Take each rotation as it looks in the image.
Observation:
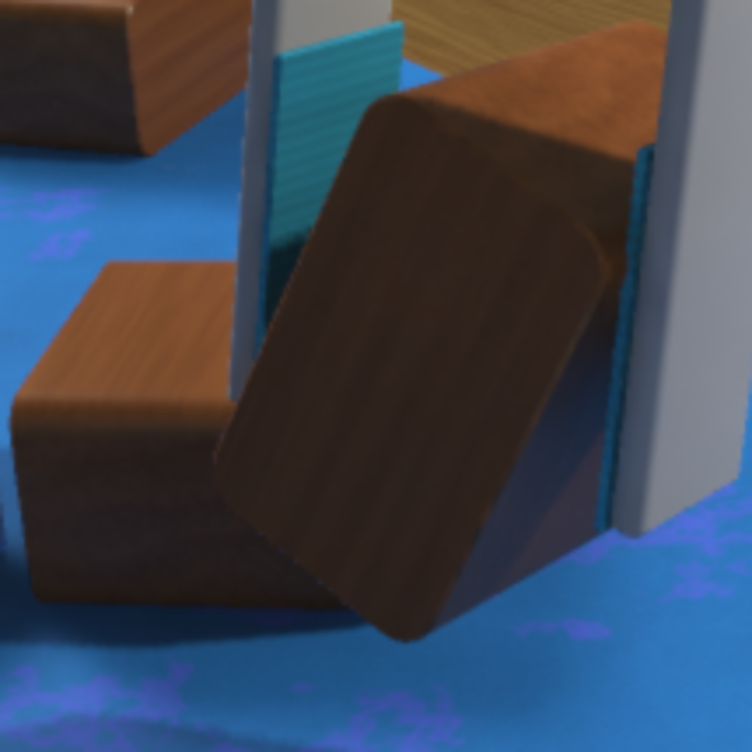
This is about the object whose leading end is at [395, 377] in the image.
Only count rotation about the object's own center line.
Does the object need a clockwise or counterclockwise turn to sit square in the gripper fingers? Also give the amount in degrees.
counterclockwise, 21°
